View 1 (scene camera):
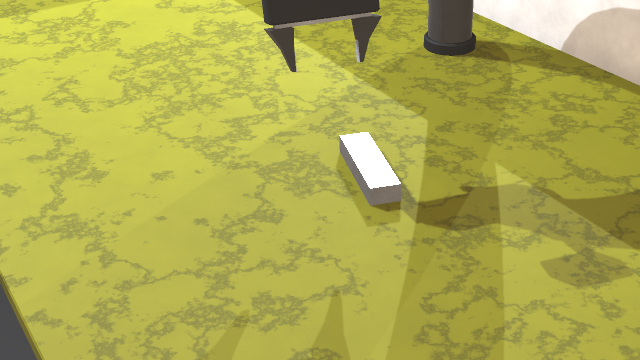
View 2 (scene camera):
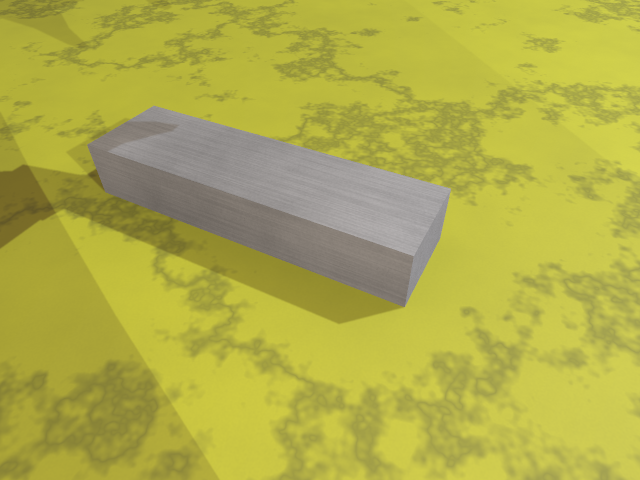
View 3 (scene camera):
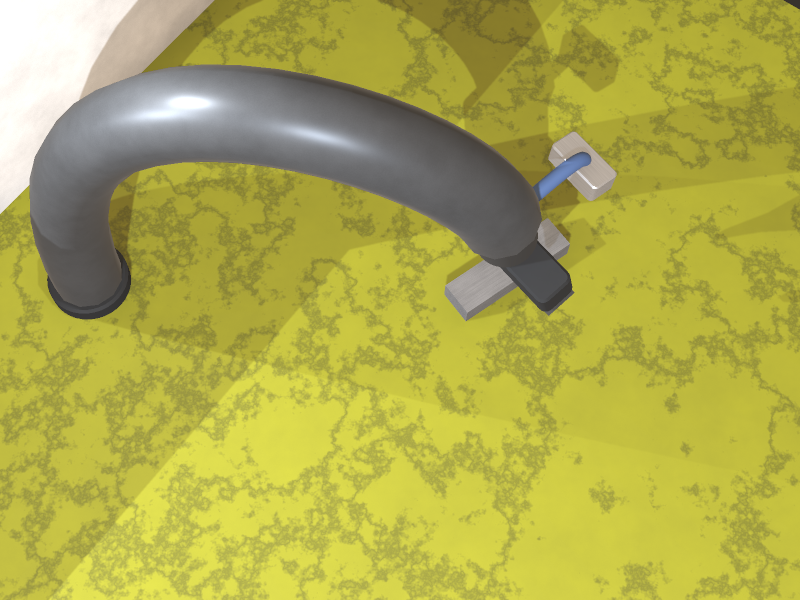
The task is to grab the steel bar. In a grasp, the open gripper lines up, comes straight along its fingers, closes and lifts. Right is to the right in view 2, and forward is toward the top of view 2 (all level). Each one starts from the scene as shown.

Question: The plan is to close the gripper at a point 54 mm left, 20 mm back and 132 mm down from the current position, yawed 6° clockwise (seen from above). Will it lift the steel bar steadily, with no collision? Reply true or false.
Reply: true

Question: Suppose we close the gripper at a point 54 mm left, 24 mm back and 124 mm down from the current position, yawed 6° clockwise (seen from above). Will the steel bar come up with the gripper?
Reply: Yes.

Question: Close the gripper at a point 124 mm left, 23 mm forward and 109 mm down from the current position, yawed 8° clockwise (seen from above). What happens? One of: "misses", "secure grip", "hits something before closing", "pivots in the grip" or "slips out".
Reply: misses

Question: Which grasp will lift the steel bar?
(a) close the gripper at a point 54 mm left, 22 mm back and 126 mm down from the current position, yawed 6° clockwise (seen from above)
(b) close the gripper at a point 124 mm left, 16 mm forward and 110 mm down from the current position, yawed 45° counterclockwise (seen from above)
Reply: (a)

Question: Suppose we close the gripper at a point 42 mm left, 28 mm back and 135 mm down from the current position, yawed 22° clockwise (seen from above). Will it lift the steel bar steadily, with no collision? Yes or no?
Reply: No
